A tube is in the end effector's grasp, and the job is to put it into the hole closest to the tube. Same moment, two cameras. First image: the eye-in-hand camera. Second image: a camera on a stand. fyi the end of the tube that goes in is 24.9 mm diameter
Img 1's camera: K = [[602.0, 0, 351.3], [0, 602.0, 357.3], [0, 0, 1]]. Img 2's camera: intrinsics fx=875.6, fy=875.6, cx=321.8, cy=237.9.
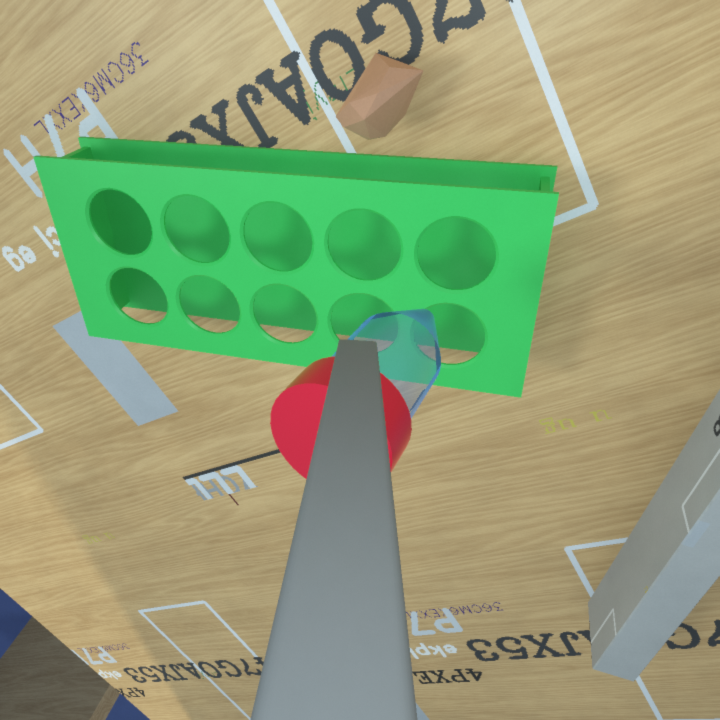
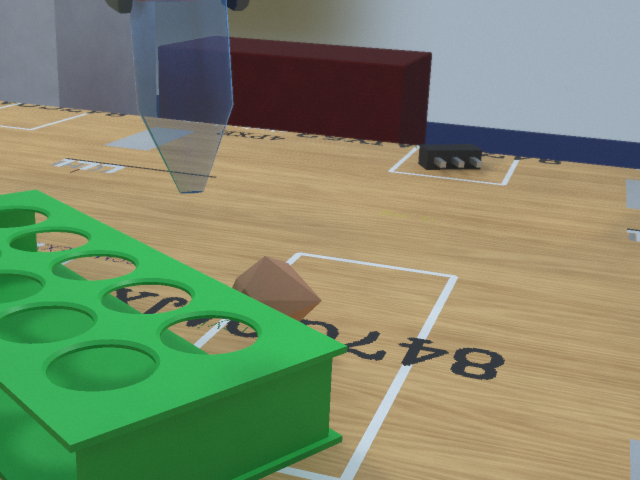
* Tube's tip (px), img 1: (424, 318)
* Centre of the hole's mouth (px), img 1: (455, 256)
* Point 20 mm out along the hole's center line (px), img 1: (448, 282)
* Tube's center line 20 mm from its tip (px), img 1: (400, 349)
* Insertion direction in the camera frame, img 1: [0.25, -0.55, 0.79]
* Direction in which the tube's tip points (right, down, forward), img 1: [0.43, -0.48, 0.77]
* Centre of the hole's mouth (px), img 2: (209, 331)
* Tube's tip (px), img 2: (191, 192)
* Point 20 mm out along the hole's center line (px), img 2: (209, 263)
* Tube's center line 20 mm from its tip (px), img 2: (186, 116)
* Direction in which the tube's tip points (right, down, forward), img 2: [0.05, 0.99, 0.15]
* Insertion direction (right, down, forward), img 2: [-0.04, 0.95, 0.31]
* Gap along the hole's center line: 39.3 mm
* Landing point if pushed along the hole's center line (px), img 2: (192, 328)
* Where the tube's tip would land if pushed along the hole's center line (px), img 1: (442, 261)
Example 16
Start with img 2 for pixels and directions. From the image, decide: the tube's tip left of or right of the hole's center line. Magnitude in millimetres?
Left, 4.6 mm
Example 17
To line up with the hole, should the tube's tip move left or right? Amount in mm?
Right, 4.6 mm
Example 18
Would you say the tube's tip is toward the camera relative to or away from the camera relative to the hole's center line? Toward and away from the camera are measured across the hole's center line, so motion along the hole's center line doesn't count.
Away
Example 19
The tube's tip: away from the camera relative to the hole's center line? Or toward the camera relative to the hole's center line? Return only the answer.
Away
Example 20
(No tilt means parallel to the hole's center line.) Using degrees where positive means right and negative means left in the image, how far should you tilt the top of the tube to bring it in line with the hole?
4°
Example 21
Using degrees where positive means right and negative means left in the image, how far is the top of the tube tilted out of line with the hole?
-4°
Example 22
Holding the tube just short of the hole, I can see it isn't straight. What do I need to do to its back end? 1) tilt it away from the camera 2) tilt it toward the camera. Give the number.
2
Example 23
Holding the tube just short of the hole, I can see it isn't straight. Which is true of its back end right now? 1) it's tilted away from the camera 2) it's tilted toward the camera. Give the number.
1
